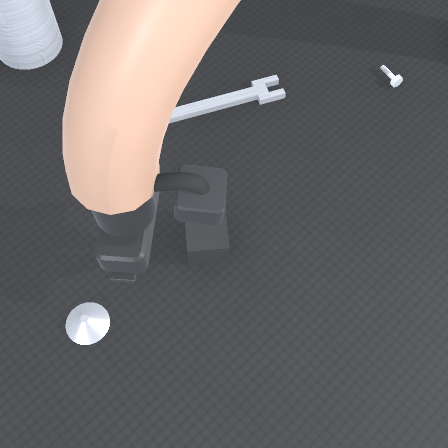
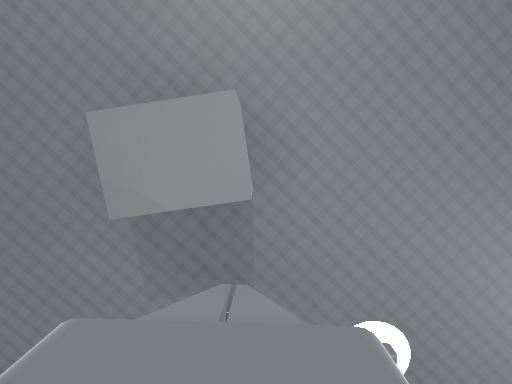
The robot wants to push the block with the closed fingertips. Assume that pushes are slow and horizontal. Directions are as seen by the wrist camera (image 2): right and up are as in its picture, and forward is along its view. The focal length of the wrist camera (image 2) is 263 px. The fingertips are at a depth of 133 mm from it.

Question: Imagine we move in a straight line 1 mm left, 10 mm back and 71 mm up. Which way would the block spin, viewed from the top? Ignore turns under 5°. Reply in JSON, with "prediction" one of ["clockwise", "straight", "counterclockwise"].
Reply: {"prediction": "counterclockwise"}
